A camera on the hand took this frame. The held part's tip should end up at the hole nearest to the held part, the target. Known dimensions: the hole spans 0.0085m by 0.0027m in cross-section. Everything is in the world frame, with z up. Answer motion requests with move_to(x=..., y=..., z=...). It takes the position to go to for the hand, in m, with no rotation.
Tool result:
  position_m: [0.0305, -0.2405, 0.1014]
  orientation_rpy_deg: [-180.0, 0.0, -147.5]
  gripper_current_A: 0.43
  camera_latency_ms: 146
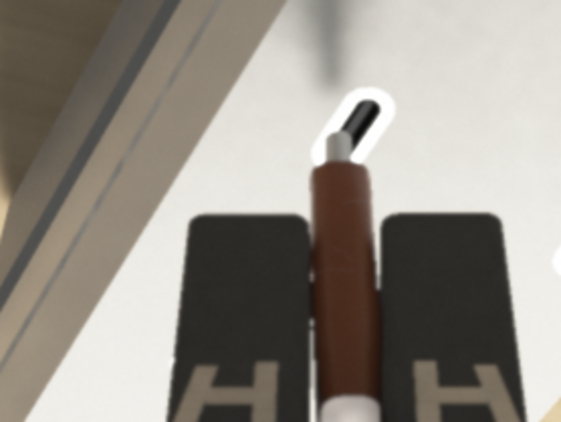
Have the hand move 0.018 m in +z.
move_to(x=0.0305, y=-0.2405, z=0.1194)

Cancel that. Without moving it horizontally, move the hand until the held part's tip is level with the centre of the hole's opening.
move_to(x=0.0305, y=-0.2405, z=0.0950)
